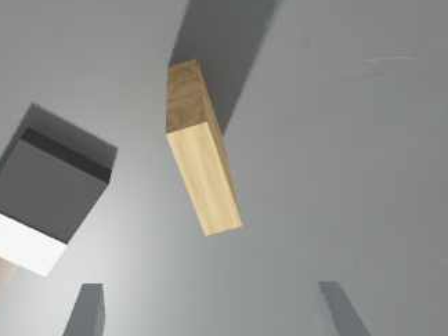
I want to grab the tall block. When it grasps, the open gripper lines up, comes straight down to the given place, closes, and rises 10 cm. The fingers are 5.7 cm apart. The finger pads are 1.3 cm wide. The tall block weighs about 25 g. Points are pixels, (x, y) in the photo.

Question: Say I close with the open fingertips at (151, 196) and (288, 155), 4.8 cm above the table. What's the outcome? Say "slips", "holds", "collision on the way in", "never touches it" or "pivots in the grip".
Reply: holds
